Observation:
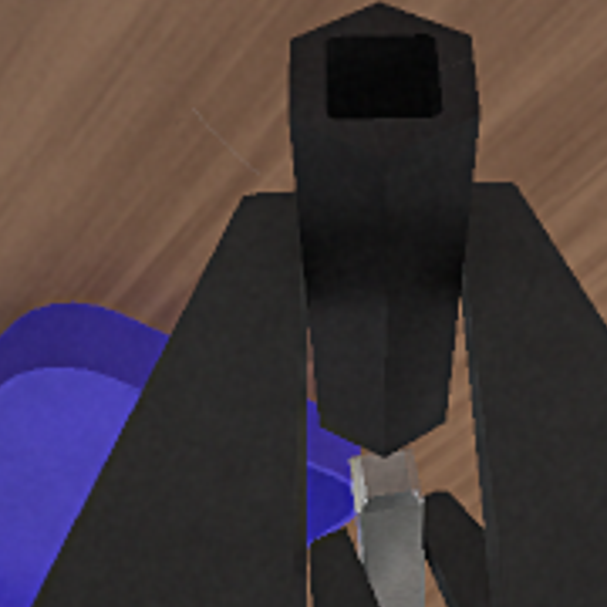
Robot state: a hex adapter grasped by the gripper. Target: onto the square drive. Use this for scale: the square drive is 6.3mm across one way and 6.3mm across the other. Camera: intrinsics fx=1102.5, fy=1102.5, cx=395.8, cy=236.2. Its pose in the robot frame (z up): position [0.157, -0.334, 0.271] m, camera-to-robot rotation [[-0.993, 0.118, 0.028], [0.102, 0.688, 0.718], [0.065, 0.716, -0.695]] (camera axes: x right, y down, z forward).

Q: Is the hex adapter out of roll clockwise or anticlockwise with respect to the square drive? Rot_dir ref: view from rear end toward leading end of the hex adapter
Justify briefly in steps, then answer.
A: Across its leading end, its midline runs from (319, 395) to (443, 391)
Matched to the square drive, that would run from (319, 402) to (442, 383)
So it's rolled about 7° clockwise
Final answer: Clockwise
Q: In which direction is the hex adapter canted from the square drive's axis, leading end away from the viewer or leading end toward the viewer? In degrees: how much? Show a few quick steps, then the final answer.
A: If it were straight, the hex adapter would be seen about 34° from end-on
It's seen about 27° from end-on
Its rear end leans 34 - 27 = 7° toward the viewer, so its leading end points away from the viewer
Final answer: Away, 7 degrees
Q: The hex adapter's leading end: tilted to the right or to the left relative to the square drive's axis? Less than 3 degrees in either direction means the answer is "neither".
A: neither
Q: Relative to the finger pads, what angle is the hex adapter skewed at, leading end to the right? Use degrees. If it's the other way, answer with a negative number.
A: -2
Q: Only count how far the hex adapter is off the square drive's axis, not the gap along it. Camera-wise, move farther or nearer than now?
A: Nearer
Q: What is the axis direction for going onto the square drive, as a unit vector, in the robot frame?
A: [0.08, 1.00, -0.03]
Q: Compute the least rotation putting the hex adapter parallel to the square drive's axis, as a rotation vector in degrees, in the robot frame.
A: [7, 0, 2]
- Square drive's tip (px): (385, 474)
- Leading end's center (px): (381, 393)
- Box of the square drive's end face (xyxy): [354, 446, 417, 503]
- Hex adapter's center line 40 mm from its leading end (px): (382, 79)
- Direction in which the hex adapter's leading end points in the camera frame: [-0.01, 0.58, 0.81]
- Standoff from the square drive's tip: 12.2 mm
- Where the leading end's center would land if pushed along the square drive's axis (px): (385, 464)
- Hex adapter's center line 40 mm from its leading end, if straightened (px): (359, 27)
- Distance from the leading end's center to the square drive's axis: 1.1 mm
